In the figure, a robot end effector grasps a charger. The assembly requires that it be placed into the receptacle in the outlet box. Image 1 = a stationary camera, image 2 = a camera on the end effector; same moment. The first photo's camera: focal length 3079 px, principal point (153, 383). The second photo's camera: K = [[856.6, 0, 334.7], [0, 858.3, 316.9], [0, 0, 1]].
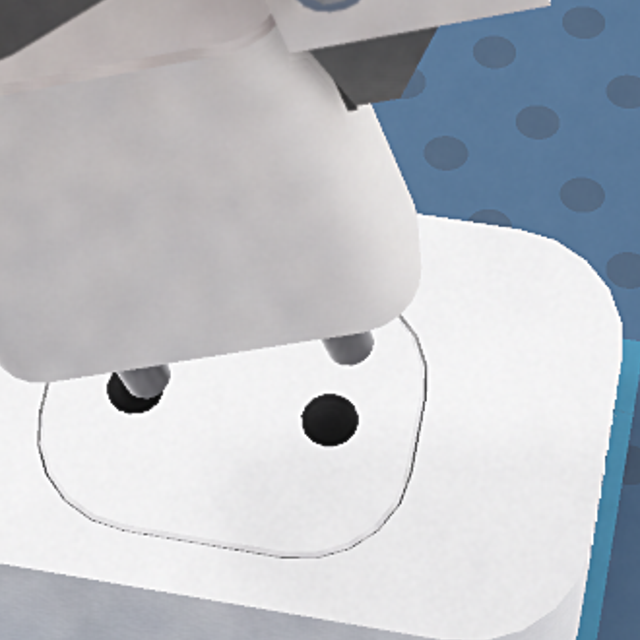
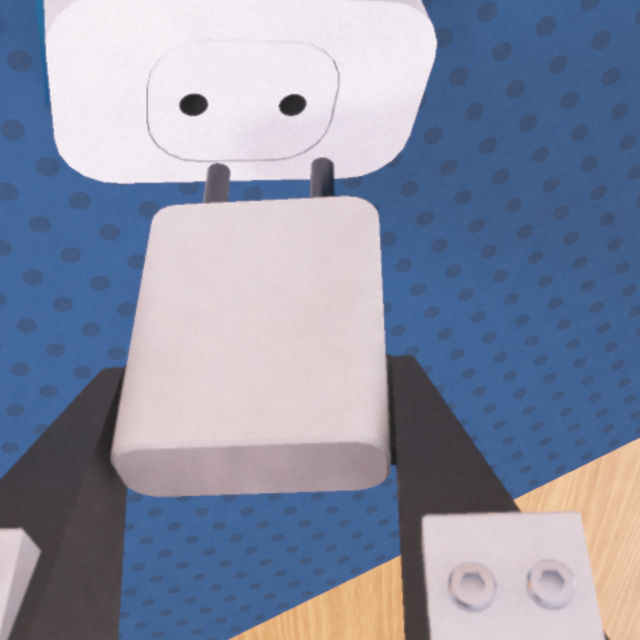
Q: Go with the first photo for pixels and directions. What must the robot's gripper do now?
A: Tilt the charger's back end 12 deg to the right and 4 deg nearer to the camera, pivoting on its tip. Turn it 14 deg clockwise, as seen from its back end. Shift the charger 0.21 cm to the left and 0.27 cm further from the camera. Then guide it straight in.
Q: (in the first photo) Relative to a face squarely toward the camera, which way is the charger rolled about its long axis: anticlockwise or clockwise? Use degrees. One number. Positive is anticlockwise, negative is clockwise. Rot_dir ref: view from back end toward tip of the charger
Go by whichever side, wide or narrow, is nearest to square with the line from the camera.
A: -24
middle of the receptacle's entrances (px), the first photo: (232, 404)
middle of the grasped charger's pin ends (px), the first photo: (249, 363)
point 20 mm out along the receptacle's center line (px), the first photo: (220, 315)
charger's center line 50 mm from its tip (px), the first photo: (84, 77)
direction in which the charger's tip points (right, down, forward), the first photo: [0.28, 0.43, 0.86]
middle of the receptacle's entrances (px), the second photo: (243, 105)
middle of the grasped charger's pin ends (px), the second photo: (270, 167)
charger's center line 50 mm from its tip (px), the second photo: (256, 400)
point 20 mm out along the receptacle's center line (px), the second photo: (261, 179)
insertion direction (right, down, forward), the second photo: [-0.21, -0.80, 0.56]
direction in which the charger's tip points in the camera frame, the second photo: [0.00, -0.79, 0.61]
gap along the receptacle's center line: 1.49 cm
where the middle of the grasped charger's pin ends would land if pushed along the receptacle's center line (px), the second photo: (257, 112)
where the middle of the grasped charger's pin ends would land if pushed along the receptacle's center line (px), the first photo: (257, 427)
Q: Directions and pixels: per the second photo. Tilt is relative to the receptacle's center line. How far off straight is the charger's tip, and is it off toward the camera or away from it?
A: 4°, away from the camera
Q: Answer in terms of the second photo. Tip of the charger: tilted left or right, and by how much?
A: Right by 12°
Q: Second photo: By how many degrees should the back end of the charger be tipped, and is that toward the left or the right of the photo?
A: 12°, toward the right.
